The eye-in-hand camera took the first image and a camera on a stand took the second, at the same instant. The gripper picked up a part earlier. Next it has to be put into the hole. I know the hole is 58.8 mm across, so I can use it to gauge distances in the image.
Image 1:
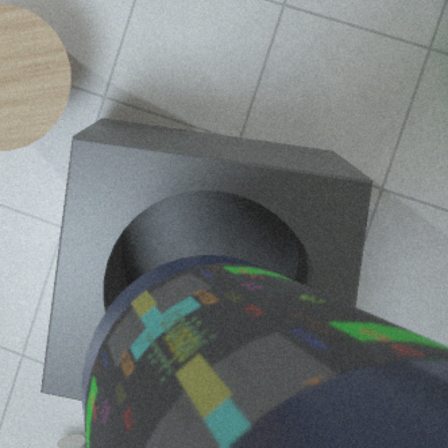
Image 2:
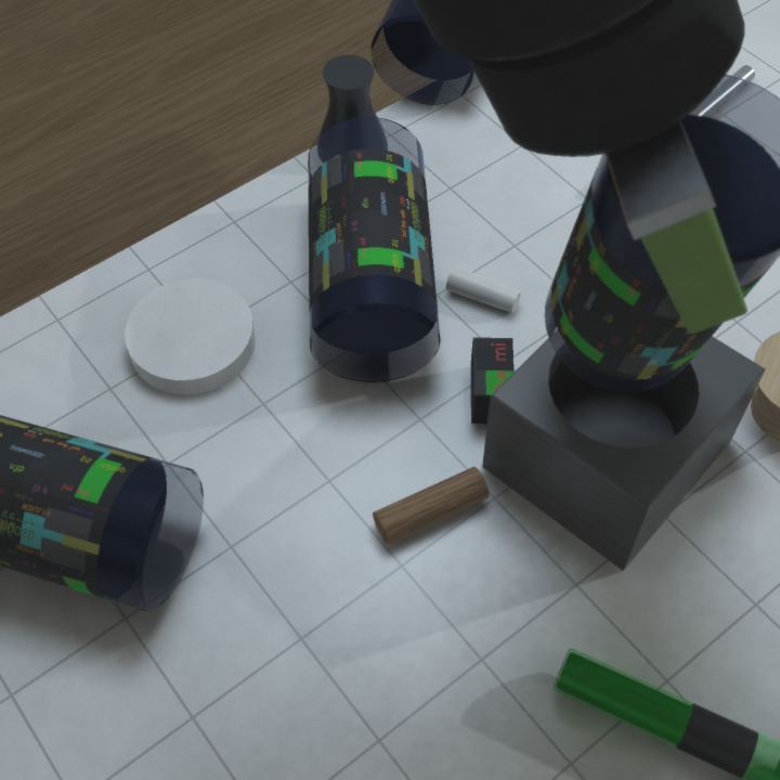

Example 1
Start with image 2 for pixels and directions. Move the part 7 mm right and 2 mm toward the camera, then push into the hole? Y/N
No. Swing the part's back end 7° left and 15° away from the camera, pivoting on its leading end. Then make that move, and slide it straight in.
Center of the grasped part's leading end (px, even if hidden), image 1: (209, 386)
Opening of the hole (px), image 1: (208, 297)
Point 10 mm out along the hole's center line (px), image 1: (209, 310)
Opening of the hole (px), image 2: (623, 383)
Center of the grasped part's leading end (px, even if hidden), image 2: (621, 320)
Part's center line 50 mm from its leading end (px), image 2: (654, 264)
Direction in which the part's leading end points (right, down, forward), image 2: [-0.01, 0.30, 0.95]
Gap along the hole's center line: 36 mm
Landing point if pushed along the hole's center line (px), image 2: (606, 374)
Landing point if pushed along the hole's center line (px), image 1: (208, 324)
